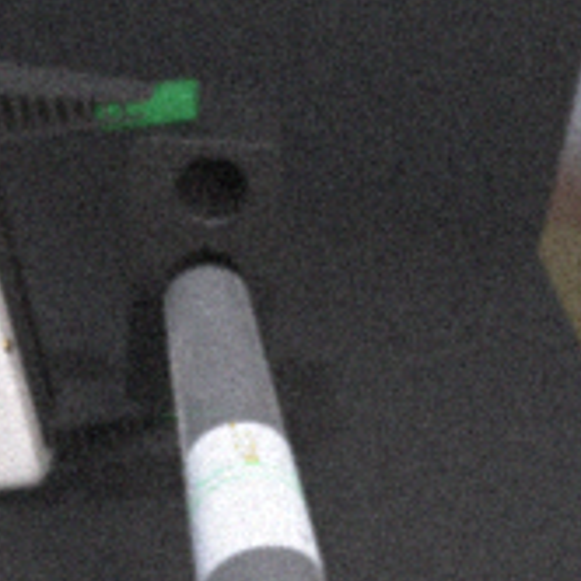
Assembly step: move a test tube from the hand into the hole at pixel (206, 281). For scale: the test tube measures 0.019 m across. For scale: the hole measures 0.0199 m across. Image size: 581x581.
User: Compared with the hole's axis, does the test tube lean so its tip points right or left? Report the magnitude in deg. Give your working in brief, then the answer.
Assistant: Tip at (206, 301)
50 mm back along its center line: (232, 438)
If it were straight, that would be at (192, 437)
The difference has a component of 40.2 px right
At about 5.48 px/mm, that's 40.2 / 5.48 = 7.3 mm
Its rear end leans asin(7.3 / 50) = 8° that way, so its tip points left
Final answer: left, 8 deg

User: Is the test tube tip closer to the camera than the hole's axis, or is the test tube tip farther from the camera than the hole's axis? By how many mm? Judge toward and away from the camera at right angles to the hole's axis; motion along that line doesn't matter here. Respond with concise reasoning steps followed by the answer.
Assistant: Tip at (206, 301), hole at (206, 281)
Gap along the axis ≈ 63.7 mm
Pushed straight in, it lands at (216, 190)
Its miss has a component of 92.1 px closer to the camera
Scale that way ≈ 3.1 px/mm
Offset = 92.1 / 3.1 = 29.7 mm
Final answer: closer, 29.7 mm
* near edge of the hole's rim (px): (209, 251)
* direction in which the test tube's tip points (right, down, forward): [-0.15, -0.43, 0.89]
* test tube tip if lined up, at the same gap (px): (194, 409)
